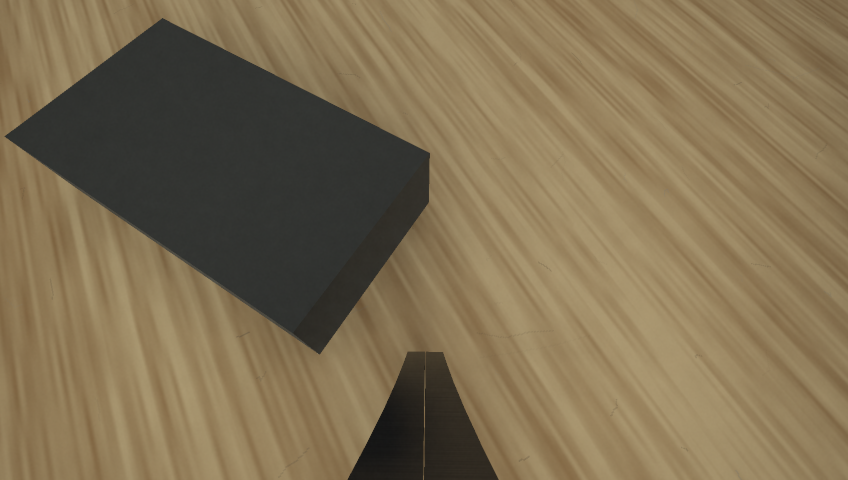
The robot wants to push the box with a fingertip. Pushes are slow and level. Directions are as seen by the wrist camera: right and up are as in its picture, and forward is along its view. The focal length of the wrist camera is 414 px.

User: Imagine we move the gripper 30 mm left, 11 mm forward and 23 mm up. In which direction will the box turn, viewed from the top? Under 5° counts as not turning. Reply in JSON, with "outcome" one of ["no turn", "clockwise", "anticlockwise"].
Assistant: {"outcome": "no turn"}
